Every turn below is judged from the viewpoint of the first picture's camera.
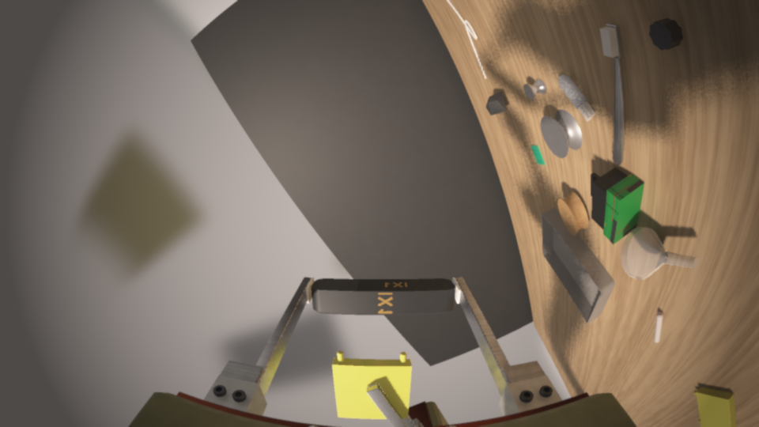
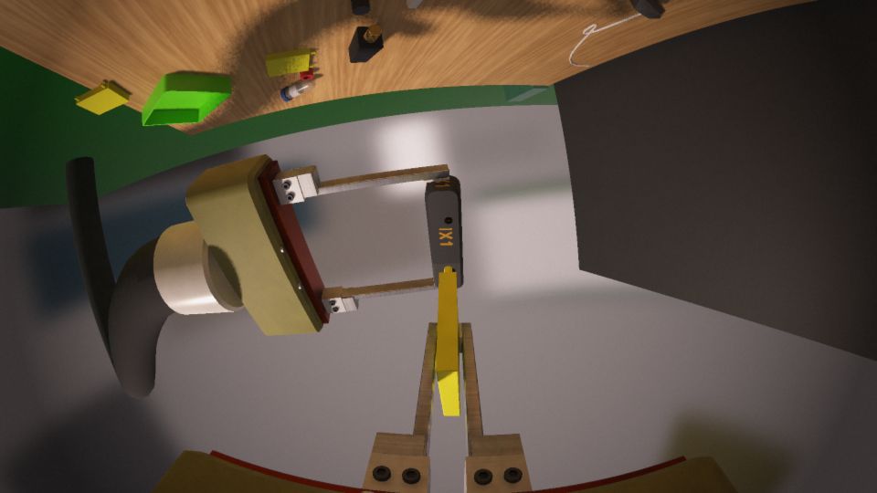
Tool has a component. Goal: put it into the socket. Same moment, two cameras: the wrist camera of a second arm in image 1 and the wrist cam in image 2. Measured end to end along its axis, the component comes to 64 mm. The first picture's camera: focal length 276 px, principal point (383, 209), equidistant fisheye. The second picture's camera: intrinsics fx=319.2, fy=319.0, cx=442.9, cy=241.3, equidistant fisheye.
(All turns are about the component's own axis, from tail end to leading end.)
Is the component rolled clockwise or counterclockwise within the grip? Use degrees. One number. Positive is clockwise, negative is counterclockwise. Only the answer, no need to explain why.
+3
